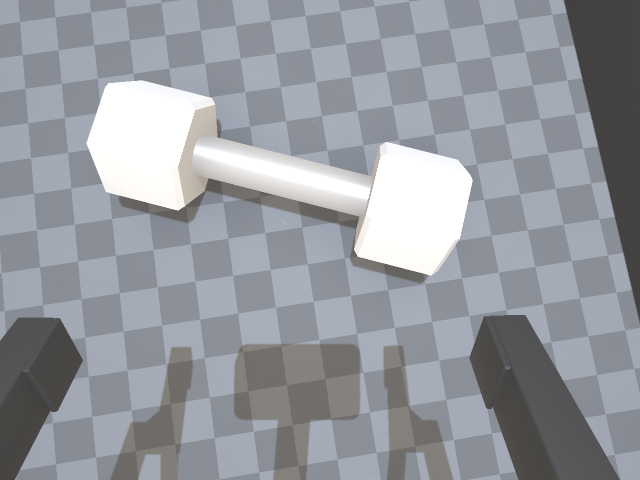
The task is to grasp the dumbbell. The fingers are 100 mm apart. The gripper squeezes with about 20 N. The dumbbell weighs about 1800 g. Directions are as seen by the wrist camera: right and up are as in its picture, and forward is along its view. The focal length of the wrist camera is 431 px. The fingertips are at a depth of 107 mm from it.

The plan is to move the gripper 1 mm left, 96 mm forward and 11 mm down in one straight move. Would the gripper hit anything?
No

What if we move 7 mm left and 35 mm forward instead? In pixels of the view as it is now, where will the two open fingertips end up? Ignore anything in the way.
[112, 314] and [415, 313]

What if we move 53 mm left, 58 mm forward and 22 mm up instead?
[20, 247] and [282, 246]

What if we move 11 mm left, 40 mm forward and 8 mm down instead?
[106, 336] and [400, 334]

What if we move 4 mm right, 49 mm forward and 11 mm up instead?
[160, 277] and [437, 276]
